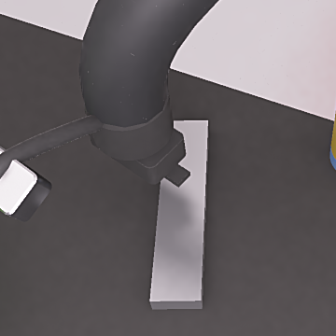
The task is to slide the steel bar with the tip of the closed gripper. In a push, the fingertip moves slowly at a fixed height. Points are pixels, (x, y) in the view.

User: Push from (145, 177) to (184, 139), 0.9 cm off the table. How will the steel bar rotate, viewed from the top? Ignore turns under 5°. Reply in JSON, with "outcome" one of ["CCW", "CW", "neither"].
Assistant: {"outcome": "CW"}
